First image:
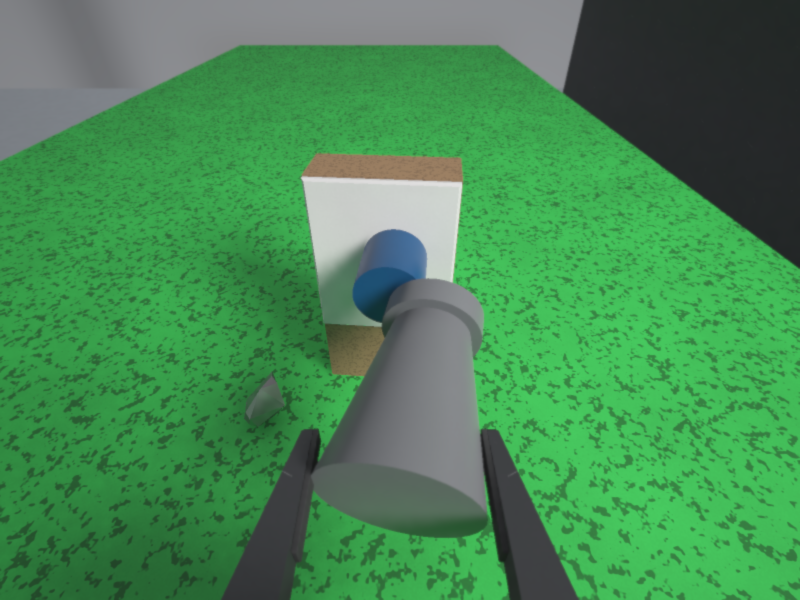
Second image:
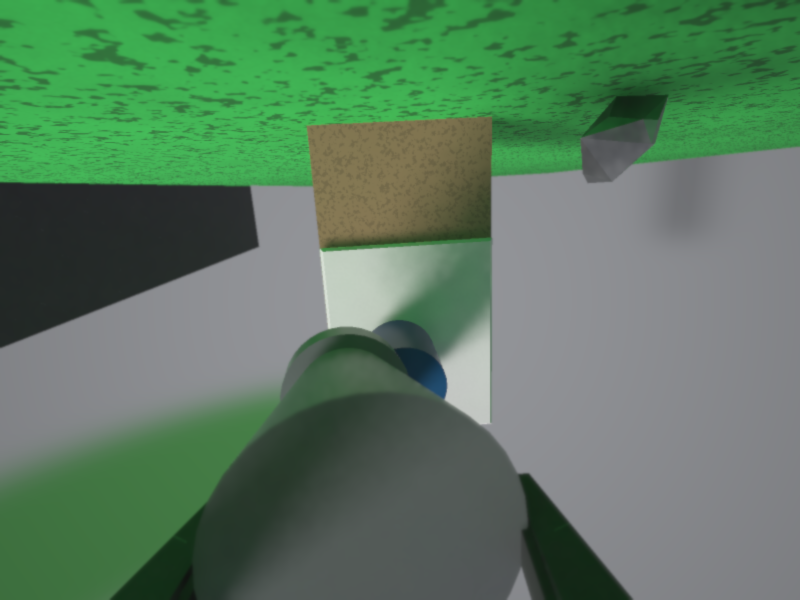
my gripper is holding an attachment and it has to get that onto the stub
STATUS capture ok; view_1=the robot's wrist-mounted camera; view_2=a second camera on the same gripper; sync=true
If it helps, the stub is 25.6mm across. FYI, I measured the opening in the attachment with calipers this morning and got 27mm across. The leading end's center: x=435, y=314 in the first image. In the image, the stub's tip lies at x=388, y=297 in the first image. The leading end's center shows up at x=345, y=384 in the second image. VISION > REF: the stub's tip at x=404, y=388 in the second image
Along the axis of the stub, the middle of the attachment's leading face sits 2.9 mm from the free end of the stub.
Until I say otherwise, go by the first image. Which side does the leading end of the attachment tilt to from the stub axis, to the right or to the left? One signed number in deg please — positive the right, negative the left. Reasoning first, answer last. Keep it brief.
Leading end at x=435, y=314
50 mm back along its center line: x=407, y=449
If it were straight, that would be at x=431, y=441
The difference has a component of 22.1 px to the left
At about 3.85 px/mm, that's 22.1 / 3.85 = 5.7 mm
Its back end leans asin(5.7 / 50) = 7° that way, so its leading end points to the right
So: 7

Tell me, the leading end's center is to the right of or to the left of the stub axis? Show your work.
Leading end at x=435, y=314, stub at x=388, y=297
Gap along the axis ≈ 2.9 mm
Pushed straight on, it lands at x=435, y=308
Its miss has a component of 47.9 px to the right
Scale that way ≈ 2.83 px/mm
Offset = 47.9 / 2.83 = 16.9 mm
So: Right

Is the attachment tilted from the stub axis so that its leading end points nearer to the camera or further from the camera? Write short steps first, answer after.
If it were straight, the attachment would be seen about 41° from end-on
It's seen about 47° from end-on
Its back end leans 47 - 41 = 6° further from the camera, so its leading end points nearer to the camera
So: Nearer

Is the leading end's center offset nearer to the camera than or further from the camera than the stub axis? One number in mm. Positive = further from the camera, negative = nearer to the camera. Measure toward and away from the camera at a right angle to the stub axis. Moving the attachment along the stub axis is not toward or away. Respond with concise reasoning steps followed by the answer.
The first image: leading end at x=435, y=314, stub at x=388, y=297
The second image: leading end at x=345, y=384, stub at x=404, y=388
Let g be the gap along the axis, d the offset away from the first image's camera, and s the offset to the right in the first image
s ≈ 16.9 mm
In the first image it looks 2.9 mm out along the axis: 0.63 g + 0.77 d - 0.07 s = 2.9
In the second image it looks -3.8 mm out along the axis: 0.46 g - 0.88 d - 0.14 s = -3.8
Solving: g = 2.7 mm, d = 3.1 mm
So: 3.1
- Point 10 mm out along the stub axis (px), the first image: x=385, y=315
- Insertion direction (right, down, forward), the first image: [0.09, -0.62, 0.78]
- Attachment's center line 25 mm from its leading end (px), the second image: x=351, y=422
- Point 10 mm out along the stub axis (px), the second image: x=407, y=405
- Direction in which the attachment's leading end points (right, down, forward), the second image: [-0.18, -0.14, 0.97]
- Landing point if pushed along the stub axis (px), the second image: x=346, y=380
